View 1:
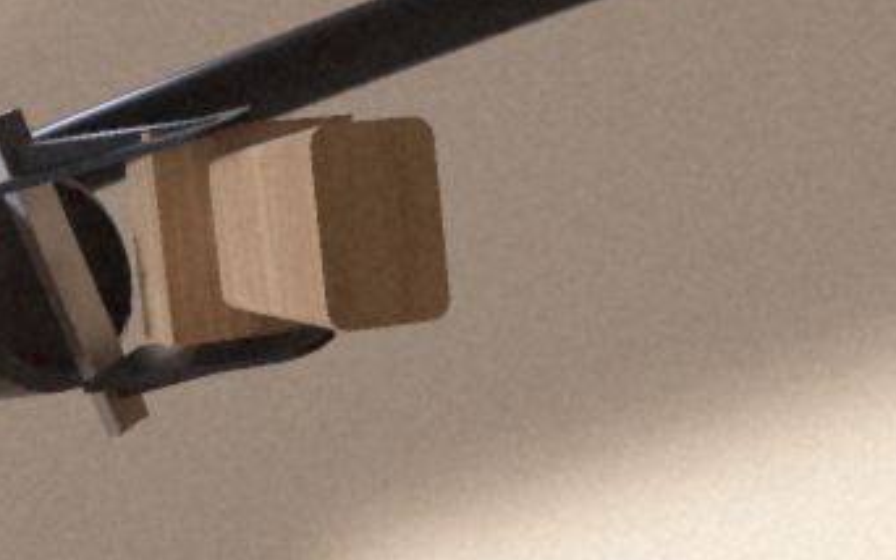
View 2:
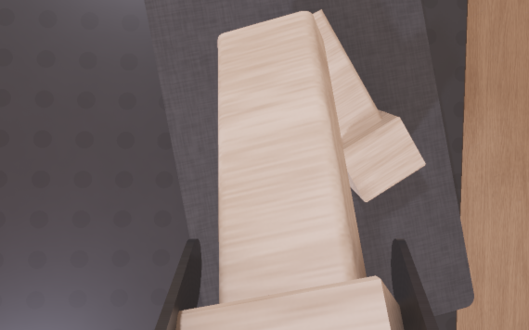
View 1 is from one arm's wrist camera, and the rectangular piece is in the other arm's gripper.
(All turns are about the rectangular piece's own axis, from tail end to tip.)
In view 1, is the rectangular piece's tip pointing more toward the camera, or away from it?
toward

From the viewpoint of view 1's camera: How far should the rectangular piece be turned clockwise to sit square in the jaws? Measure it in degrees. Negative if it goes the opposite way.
-17
